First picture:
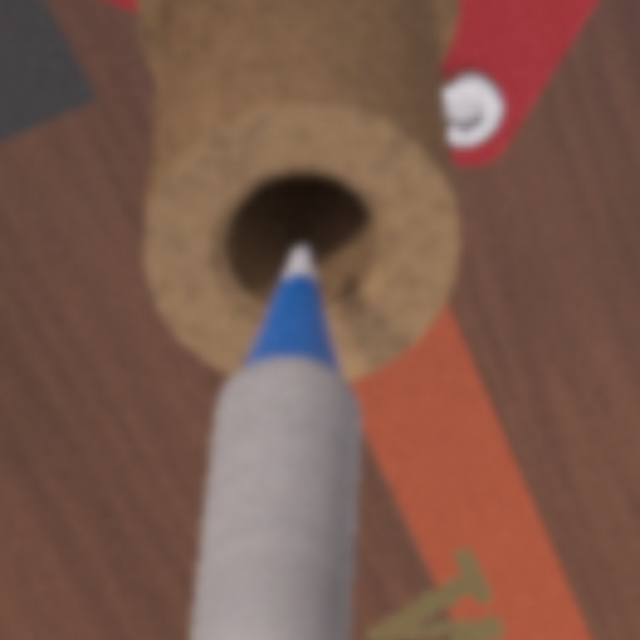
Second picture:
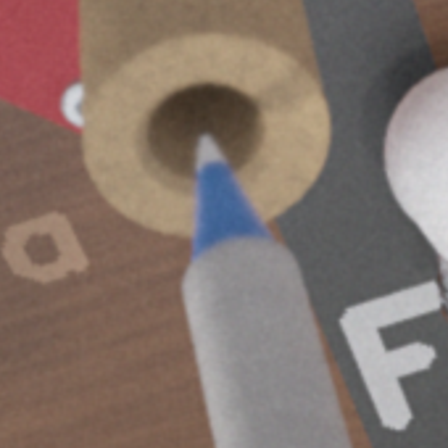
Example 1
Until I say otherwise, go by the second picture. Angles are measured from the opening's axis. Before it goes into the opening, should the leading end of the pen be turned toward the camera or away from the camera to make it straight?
away
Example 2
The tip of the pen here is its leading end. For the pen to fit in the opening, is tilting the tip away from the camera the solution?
Yes
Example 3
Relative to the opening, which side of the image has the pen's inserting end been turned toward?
Left
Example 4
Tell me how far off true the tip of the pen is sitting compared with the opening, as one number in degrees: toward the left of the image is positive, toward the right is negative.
5°
